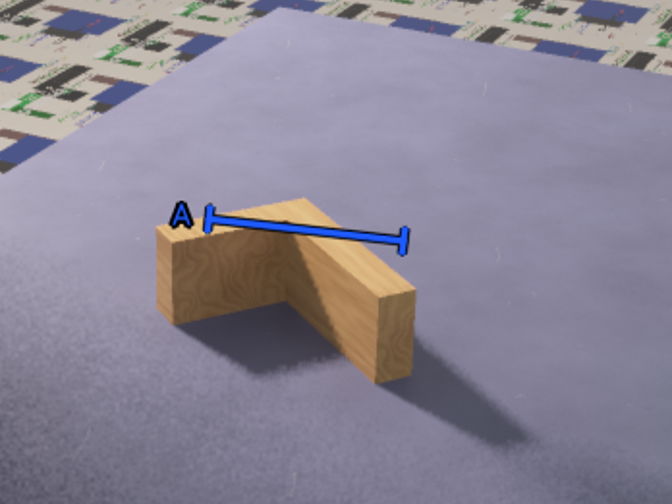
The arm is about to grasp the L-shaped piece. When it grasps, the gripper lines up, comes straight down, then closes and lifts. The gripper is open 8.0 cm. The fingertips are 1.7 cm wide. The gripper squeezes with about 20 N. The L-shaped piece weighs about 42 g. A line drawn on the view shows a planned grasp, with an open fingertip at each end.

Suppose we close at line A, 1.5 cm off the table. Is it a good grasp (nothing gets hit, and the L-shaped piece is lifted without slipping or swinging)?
No.
